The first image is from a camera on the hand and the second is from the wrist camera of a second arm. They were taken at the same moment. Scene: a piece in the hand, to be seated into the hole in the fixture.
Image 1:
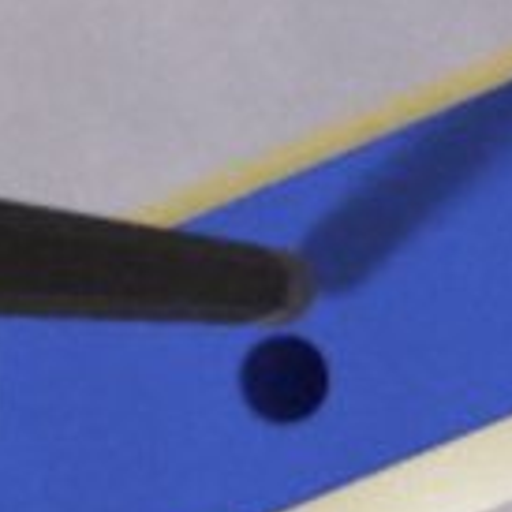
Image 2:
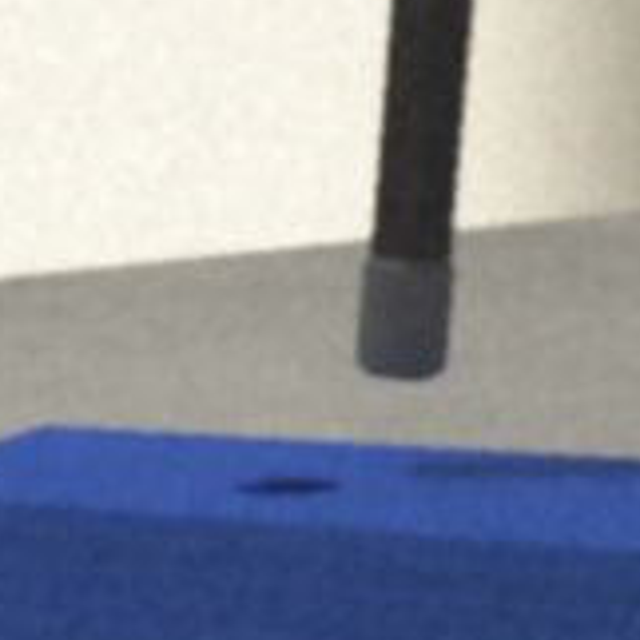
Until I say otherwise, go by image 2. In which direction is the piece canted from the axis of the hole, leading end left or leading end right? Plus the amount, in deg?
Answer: left, 7°
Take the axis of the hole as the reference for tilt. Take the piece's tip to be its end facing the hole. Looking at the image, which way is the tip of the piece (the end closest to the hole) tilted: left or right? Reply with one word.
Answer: left
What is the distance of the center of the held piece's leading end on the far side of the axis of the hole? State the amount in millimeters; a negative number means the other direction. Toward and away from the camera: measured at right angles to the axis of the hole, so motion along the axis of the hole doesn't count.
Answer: 4.6
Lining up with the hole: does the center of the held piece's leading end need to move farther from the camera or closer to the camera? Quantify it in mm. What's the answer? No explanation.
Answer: closer, 4.6 mm
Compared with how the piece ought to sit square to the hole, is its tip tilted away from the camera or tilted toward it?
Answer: Away from the camera
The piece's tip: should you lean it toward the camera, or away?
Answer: toward
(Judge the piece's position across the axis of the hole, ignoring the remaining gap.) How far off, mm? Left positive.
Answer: -11.1 mm
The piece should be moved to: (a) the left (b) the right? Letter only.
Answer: a
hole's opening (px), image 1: (283, 379)
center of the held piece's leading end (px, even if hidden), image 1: (279, 287)
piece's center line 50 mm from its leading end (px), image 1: (145, 273)
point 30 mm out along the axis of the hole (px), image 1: (183, 399)
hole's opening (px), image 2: (293, 483)
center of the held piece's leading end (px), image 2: (399, 373)
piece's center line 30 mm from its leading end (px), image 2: (425, 75)
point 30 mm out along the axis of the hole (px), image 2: (280, 185)
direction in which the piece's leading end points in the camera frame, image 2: [-0.05, 0.96, 0.28]
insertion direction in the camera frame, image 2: [0.06, 0.98, 0.21]
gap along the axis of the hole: 10.0 mm
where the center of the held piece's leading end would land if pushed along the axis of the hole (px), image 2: (403, 470)
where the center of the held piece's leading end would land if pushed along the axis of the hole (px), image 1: (309, 284)
